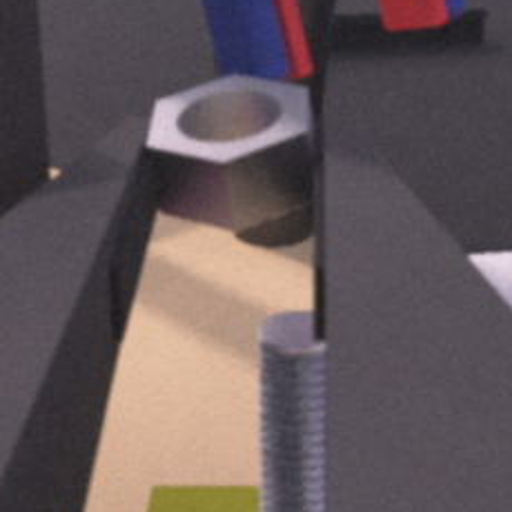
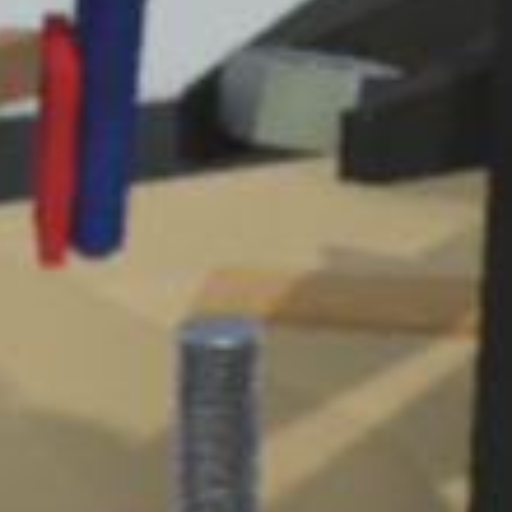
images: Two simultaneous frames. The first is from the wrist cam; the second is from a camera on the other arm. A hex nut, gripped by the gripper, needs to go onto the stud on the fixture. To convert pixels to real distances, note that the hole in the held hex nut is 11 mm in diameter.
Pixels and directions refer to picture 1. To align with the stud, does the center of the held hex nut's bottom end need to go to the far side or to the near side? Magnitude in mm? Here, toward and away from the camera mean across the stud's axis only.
6.3 mm to the far side
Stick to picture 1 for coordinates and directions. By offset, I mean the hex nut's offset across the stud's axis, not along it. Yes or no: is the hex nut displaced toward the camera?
Yes
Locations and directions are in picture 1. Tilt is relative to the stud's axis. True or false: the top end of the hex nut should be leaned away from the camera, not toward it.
True
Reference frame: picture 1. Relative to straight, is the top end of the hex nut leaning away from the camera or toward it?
It leans 8.2 degrees toward the camera.
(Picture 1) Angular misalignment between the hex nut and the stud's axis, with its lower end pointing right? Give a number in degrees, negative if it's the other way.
+6.5
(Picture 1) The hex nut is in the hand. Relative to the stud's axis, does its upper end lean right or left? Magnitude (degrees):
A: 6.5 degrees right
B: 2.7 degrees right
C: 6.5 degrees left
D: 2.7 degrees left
C
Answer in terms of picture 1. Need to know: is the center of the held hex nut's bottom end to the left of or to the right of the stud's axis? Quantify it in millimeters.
6.3 mm left
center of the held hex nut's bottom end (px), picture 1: (240, 185)
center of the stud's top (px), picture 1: (299, 328)
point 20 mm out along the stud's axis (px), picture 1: (298, 168)
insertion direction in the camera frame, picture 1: [0.00, 0.93, 0.36]
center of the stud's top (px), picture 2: (217, 327)
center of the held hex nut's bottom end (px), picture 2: (299, 139)
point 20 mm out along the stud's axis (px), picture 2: (218, 152)
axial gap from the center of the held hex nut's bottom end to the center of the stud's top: 20.7 mm
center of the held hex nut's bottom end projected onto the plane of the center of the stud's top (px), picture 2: (295, 320)
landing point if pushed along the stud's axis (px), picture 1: (244, 357)
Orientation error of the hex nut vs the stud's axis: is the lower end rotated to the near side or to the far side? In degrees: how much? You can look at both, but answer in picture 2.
4.1 degrees to the near side
